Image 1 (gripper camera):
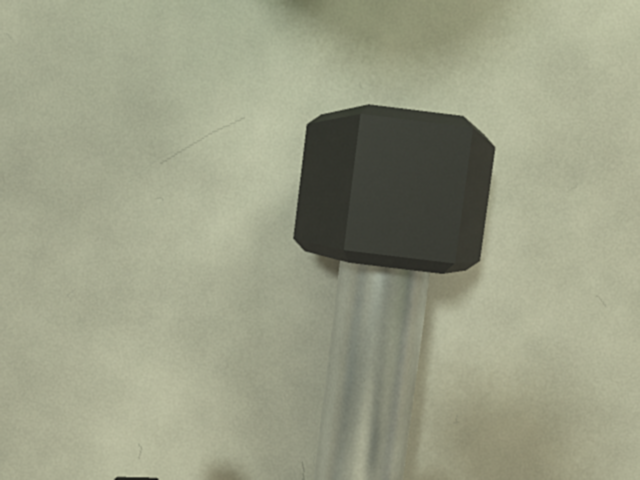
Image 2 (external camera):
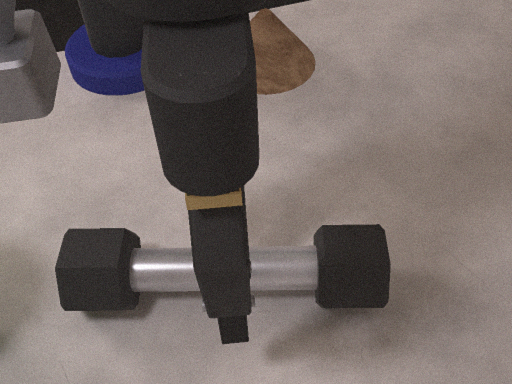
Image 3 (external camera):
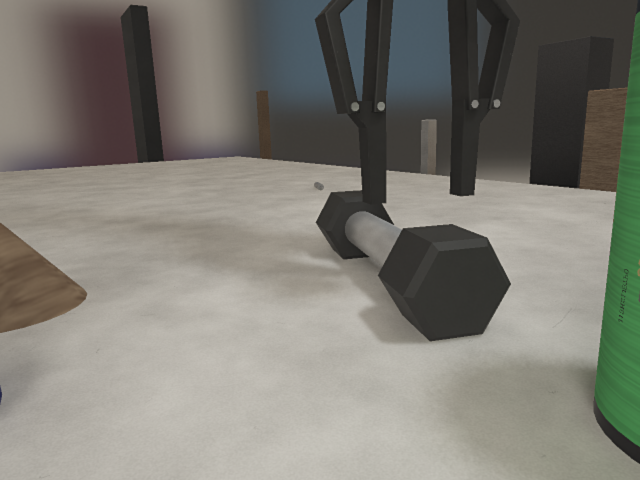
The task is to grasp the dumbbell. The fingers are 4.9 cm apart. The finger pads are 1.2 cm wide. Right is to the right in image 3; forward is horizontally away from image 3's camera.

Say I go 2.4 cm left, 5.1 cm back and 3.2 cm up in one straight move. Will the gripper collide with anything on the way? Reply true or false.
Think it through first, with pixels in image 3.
Path of the gripper's tip: (419, 198) to (391, 149)
Height above the table: 4.7 cm to 7.9 cm
Nothing is in the way.
Answer: false
